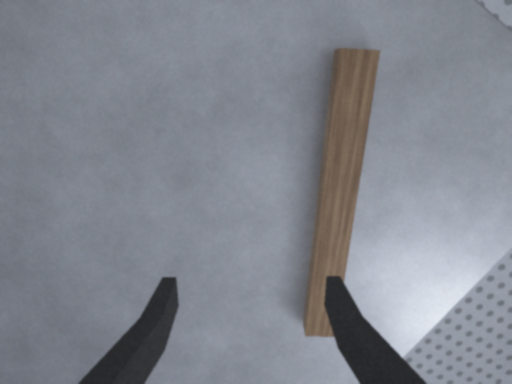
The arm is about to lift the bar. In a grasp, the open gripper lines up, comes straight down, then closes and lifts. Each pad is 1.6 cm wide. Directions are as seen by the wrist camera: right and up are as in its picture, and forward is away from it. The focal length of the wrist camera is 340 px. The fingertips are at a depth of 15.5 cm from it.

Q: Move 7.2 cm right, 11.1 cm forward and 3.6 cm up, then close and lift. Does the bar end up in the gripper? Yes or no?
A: Yes

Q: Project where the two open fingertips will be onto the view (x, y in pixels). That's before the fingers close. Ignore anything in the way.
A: [303, 203] and [388, 203]

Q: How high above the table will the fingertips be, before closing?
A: 0.9 cm

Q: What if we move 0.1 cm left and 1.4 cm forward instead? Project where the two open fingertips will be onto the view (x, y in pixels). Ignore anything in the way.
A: [182, 283] and [318, 282]
